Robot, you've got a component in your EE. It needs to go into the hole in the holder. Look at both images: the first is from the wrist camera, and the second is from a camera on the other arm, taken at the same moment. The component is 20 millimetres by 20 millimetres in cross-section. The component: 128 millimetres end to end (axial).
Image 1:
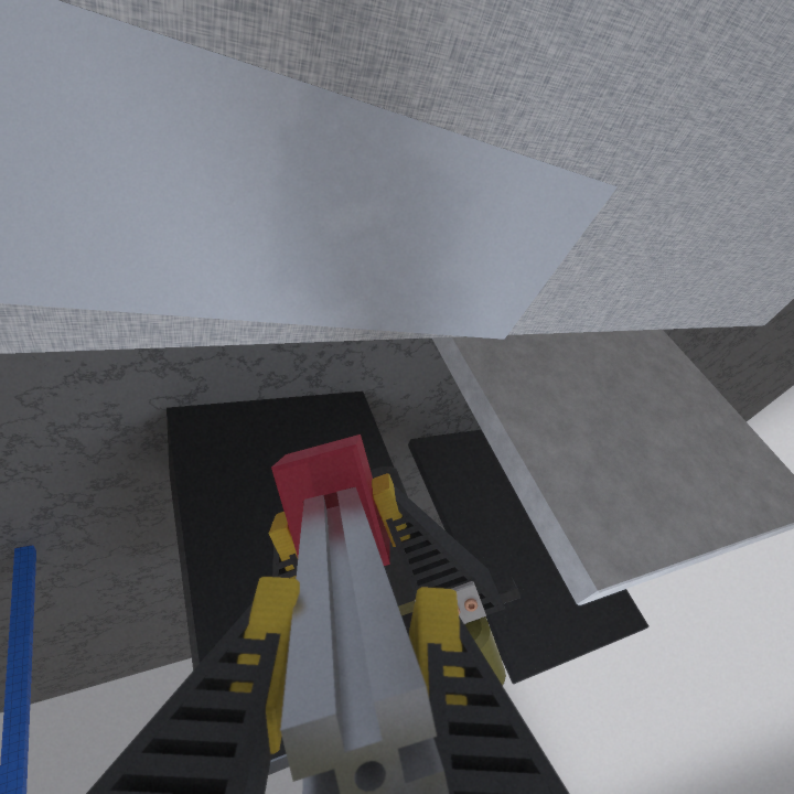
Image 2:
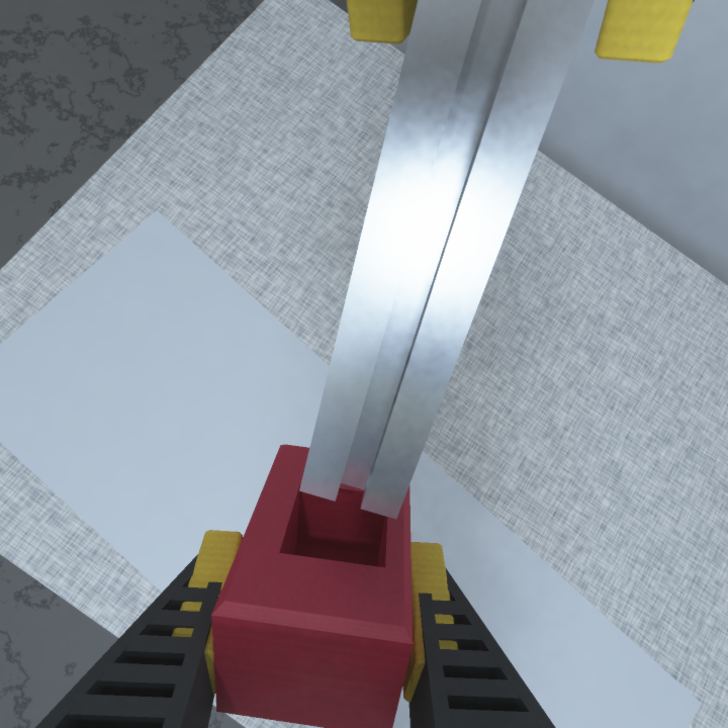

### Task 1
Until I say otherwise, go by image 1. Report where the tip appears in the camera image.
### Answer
(335, 518)
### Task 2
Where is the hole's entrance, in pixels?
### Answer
(335, 519)
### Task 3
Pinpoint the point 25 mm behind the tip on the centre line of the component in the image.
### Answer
(338, 538)
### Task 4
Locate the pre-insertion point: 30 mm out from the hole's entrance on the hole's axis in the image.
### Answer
(326, 545)
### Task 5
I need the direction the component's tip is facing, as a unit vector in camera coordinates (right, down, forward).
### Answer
[-0.15, -0.05, 0.99]
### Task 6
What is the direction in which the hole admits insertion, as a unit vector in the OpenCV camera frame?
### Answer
[-0.01, -0.07, 1.00]
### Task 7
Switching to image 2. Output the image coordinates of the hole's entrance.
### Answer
(338, 521)
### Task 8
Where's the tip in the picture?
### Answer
(355, 473)
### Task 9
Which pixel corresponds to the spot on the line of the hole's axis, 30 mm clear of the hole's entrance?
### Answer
(351, 404)
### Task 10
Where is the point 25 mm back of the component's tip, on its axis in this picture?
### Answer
(385, 374)
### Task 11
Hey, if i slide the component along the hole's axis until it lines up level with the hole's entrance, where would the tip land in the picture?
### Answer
(350, 512)
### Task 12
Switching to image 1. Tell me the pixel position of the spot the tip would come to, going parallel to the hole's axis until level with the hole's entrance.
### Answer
(338, 510)
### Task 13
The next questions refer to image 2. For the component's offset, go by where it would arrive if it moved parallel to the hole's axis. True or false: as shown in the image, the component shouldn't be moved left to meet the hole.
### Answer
False
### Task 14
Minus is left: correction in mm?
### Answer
-2.4 mm
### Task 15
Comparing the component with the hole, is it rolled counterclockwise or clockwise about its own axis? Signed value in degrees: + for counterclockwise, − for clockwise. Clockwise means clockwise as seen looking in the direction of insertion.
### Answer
-3
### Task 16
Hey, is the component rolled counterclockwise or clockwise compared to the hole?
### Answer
clockwise
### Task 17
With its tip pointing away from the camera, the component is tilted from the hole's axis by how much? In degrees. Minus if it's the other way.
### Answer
1
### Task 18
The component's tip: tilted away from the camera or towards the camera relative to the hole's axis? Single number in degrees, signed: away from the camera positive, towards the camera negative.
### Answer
1
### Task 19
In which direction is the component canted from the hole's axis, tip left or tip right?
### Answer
left
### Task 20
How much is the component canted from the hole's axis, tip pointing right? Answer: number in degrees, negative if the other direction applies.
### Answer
-8
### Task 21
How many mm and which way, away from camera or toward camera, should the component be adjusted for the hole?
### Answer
3.3 mm toward the camera.
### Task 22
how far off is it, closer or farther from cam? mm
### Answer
farther, 3.3 mm
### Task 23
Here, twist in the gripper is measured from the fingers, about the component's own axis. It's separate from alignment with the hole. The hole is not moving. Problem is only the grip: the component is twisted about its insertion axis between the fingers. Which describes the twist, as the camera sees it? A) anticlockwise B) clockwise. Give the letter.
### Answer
A
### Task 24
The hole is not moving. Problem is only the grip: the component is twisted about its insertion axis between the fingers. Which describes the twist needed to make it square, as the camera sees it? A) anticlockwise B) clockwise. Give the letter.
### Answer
B
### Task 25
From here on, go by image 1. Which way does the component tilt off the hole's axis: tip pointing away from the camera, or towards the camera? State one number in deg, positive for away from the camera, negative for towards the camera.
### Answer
4
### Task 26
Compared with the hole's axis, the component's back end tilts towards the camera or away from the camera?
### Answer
towards
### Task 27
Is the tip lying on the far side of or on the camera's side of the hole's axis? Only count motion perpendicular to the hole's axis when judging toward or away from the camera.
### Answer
camera's side
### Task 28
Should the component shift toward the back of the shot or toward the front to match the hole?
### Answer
Toward the back
